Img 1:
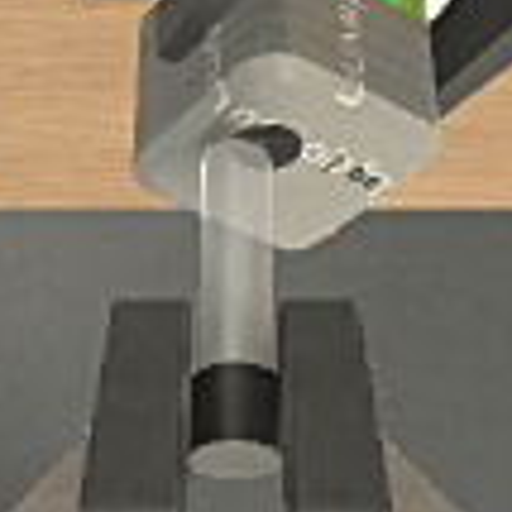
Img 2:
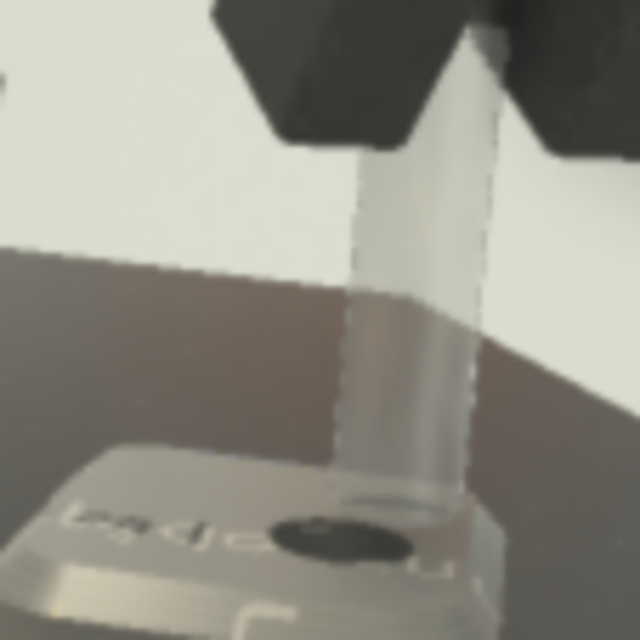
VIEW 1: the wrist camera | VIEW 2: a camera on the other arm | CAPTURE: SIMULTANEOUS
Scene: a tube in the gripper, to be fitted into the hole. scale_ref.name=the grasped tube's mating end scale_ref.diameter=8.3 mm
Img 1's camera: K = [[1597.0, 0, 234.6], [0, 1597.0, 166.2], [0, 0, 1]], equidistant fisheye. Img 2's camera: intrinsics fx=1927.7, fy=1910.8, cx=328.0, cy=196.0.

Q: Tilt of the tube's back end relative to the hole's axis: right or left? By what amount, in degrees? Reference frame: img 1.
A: 0 deg
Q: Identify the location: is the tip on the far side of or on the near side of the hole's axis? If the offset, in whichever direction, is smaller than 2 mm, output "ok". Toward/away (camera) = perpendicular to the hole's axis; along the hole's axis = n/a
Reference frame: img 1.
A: ok
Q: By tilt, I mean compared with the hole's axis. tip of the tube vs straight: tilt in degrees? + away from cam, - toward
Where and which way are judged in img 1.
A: -2°
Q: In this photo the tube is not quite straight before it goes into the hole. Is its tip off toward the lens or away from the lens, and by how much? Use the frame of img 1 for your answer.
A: Toward the lens, 2°
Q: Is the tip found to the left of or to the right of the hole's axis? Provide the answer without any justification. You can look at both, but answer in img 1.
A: Left
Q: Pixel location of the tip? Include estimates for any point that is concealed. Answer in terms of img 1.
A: [235, 157]
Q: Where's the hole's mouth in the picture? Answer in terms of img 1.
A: [266, 147]
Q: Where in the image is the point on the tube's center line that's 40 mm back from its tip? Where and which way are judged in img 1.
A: [235, 456]
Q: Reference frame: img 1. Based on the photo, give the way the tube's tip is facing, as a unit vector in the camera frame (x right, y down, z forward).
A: [0.00, -0.81, 0.58]
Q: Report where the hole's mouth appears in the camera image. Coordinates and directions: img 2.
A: [340, 540]
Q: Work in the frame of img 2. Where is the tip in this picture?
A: [394, 511]
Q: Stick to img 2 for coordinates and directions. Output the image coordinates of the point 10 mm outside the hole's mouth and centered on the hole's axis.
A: [358, 384]
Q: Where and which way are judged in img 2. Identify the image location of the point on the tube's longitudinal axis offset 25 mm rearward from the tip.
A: [431, 117]
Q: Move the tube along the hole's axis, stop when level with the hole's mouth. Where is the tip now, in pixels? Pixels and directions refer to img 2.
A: [391, 536]
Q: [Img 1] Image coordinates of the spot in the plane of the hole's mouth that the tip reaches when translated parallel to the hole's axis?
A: [235, 147]
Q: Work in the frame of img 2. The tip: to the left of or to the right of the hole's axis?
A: Right
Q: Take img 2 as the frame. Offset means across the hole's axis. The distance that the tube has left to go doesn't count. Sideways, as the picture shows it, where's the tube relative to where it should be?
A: Too far right
